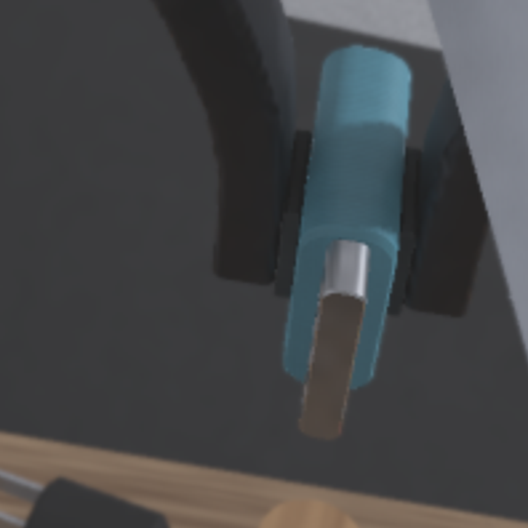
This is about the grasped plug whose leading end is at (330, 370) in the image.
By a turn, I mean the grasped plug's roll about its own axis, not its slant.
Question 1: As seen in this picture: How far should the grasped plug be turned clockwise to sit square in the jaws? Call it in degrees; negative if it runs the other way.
-1

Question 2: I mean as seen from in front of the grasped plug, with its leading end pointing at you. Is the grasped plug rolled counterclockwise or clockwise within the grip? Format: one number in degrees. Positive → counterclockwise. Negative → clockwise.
-1
